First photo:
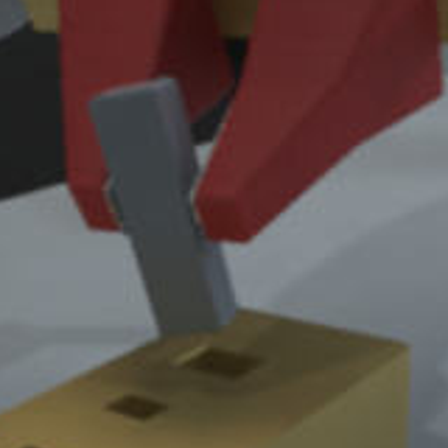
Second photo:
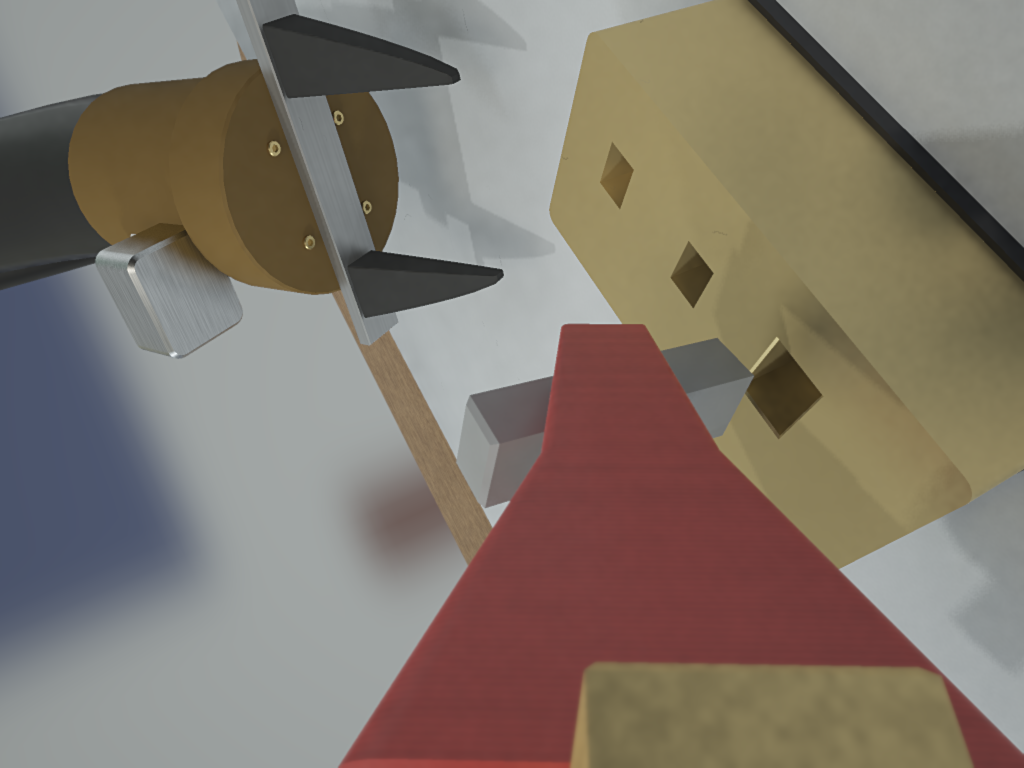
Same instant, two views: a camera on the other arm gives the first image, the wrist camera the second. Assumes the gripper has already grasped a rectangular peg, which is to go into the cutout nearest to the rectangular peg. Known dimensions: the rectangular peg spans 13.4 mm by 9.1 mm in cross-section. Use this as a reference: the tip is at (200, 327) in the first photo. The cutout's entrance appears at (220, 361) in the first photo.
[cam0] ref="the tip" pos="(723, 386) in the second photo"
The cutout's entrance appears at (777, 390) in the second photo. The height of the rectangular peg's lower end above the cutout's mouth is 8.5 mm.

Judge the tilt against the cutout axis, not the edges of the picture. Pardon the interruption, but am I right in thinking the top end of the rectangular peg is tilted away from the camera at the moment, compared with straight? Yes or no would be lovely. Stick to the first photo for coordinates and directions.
Yes
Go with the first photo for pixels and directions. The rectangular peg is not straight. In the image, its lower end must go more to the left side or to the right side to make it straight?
left
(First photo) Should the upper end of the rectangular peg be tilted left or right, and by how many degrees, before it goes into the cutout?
Right, 11 degrees
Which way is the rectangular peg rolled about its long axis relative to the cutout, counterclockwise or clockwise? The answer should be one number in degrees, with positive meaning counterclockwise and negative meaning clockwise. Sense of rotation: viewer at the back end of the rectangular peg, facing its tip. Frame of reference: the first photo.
+15
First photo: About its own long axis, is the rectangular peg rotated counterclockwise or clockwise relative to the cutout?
counterclockwise
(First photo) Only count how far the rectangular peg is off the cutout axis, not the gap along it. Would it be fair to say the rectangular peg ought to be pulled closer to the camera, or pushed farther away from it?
pushed
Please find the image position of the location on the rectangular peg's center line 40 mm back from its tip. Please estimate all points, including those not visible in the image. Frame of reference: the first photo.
(138, 115)
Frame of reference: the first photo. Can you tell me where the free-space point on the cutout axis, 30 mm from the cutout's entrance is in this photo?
(210, 211)
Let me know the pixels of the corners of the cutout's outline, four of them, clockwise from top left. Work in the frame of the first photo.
(174, 363), (207, 345), (266, 360), (234, 378)
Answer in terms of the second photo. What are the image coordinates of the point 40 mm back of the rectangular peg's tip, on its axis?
(502, 445)
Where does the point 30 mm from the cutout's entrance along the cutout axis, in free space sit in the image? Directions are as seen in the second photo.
(625, 464)
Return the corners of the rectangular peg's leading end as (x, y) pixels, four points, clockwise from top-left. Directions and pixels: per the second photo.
(722, 343), (752, 374), (724, 427), (697, 396)
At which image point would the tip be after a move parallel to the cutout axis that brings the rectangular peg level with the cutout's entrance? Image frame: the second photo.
(764, 367)
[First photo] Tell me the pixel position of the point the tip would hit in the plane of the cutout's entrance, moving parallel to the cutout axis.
(203, 367)
